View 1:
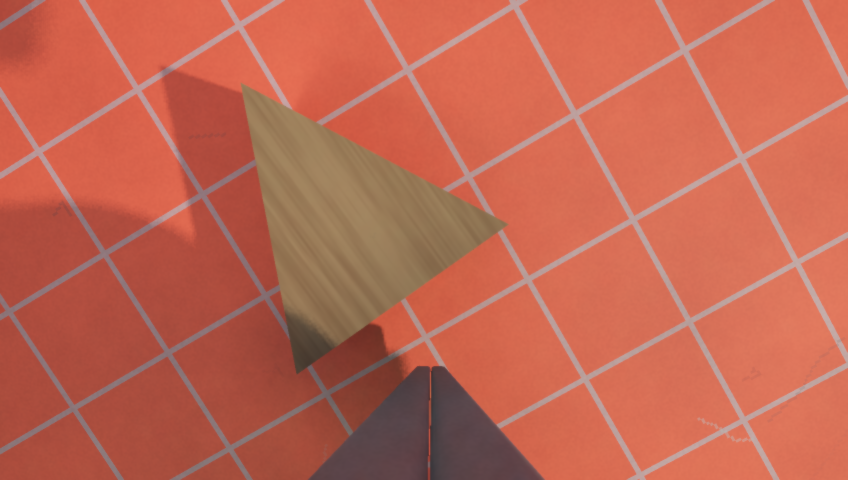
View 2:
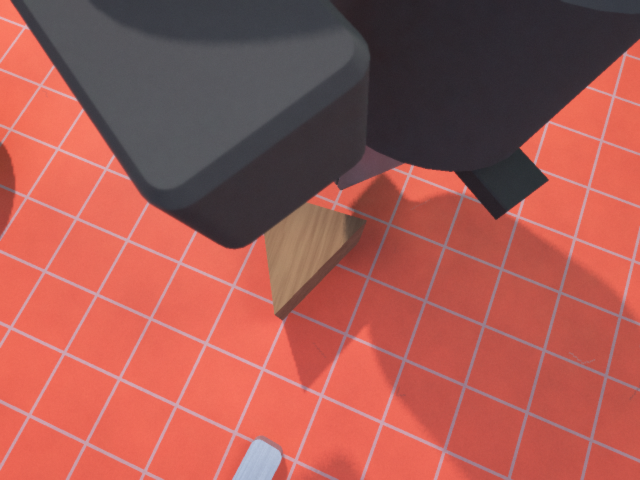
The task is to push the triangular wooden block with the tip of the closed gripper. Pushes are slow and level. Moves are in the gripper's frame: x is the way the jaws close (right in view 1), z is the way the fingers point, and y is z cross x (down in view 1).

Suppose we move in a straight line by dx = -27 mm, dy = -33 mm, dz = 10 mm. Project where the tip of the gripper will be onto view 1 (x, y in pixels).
[302, 230]

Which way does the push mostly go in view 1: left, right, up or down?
up

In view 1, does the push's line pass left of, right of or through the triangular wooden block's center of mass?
Left of it

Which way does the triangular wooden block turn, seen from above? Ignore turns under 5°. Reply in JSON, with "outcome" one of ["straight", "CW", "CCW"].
{"outcome": "CW"}

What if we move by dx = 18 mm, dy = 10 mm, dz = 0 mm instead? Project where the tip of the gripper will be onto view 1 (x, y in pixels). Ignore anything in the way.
[514, 437]
